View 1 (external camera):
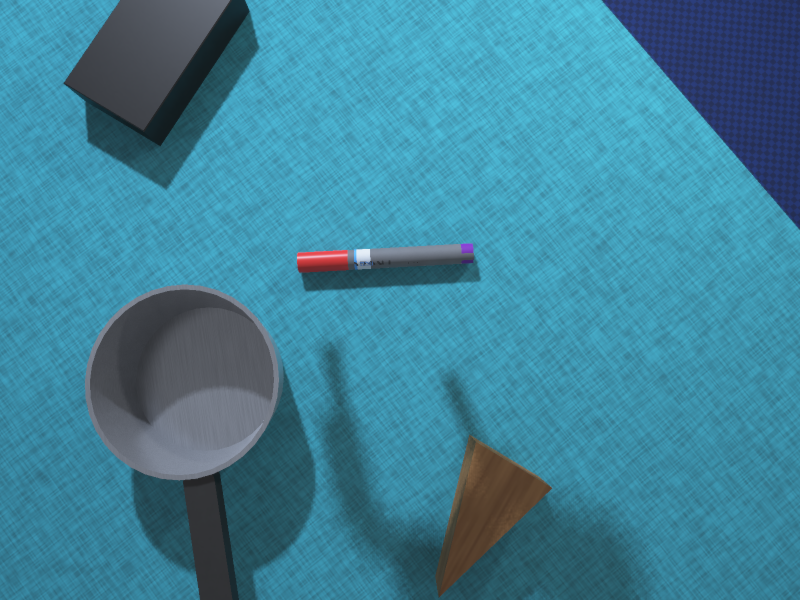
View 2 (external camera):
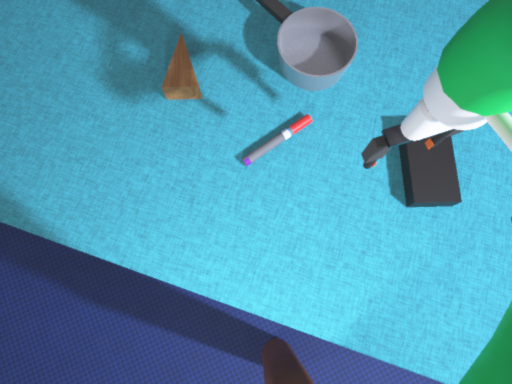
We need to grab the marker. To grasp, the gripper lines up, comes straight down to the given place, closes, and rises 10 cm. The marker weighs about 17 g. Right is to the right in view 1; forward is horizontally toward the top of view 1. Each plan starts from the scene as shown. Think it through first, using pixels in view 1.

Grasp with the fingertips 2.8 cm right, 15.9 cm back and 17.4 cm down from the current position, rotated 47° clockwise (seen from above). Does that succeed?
Open fingertips: (317, 226) and (359, 305)
Their height above the table: 1.3 cm
Way in: clear.
The fingers overlap it by 0.3 cm from their tips.
They meet a corner or a slope.
That's too steep for friction to hold.
Answer: No.

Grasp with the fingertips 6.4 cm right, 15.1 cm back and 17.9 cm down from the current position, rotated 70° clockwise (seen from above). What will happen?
Open fingertips: (378, 213) and (388, 301)
Their height above the table: 0.8 cm
Way in: clear.
The fingers overlap it by 0.8 cm from their tips.
Width at the pads: 1.5 cm
Once gripped, the pads press on it about 5° from head-on.
Weight: about 17 g
Center of mass: (385, 257), 0.1 cm horizontally from the middle of where it's gripped
The pads can hold that.
Answer: It's held firmly, and lifts cleanly.
